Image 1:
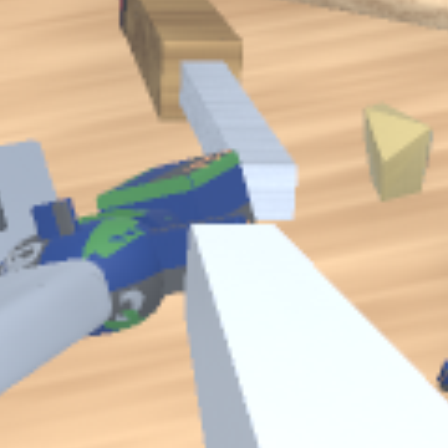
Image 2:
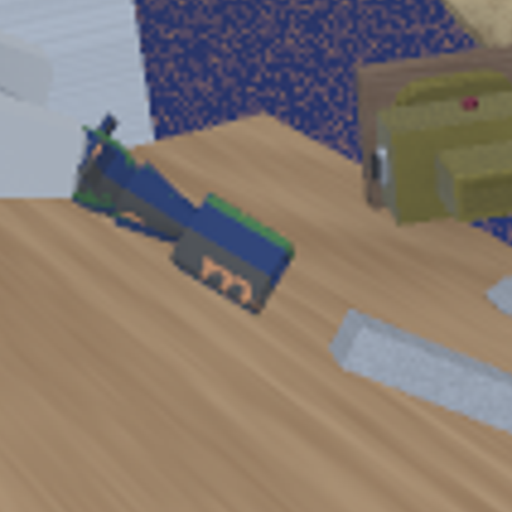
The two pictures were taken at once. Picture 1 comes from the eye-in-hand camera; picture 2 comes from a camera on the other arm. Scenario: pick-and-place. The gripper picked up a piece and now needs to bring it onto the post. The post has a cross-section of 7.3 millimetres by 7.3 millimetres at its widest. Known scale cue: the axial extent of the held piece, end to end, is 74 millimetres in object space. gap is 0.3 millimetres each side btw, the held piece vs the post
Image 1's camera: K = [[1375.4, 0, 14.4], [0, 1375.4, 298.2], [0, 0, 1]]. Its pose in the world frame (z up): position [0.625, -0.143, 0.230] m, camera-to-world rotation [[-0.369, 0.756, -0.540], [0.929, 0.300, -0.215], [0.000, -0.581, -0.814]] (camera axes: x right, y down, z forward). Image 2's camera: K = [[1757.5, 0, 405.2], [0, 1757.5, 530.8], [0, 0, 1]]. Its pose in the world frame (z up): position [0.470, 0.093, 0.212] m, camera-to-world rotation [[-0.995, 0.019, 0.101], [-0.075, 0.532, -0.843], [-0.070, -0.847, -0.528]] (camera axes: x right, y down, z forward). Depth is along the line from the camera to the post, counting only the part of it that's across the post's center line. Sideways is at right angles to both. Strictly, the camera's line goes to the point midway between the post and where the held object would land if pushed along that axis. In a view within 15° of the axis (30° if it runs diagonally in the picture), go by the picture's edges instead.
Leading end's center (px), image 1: [204, 205]
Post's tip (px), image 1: [266, 194]
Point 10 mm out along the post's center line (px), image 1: [280, 217]
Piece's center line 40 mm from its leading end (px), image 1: [50, 299]
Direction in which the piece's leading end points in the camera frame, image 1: [0.49, -0.28, 0.82]
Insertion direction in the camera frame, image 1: [0.00, -0.36, 0.93]
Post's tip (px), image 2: [345, 337]
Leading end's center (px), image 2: [274, 280]
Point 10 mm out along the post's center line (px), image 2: [289, 315]
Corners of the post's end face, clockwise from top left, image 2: [349, 308], [362, 326], [340, 367], [328, 348]
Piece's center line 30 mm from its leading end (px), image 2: [111, 181]
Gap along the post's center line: 11.0 mm
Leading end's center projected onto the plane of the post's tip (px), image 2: [334, 304]
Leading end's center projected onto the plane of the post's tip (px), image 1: [193, 180]
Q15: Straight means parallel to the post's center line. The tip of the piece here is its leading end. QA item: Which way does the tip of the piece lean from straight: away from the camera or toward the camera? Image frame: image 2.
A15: The tip leans 28° toward the camera.
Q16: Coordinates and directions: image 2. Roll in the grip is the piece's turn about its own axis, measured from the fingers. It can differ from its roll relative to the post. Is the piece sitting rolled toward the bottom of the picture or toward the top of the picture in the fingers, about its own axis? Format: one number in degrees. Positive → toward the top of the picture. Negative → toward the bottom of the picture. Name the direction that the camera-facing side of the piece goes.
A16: 19
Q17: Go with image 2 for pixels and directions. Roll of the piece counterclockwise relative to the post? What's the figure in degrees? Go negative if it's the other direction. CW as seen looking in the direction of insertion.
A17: 19
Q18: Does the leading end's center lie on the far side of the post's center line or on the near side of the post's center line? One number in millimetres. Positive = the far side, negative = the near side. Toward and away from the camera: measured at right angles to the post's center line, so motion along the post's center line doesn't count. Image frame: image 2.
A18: 8.7
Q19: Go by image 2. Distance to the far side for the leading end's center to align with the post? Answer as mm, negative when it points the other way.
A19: -8.7
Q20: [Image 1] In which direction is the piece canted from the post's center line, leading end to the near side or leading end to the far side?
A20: Far side
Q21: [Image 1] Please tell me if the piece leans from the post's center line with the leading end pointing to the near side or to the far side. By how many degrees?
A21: Far side, 17°
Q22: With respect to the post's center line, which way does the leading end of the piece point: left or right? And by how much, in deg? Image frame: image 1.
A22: Right, 24°
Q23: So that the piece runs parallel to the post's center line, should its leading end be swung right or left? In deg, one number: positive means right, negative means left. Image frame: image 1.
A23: -24
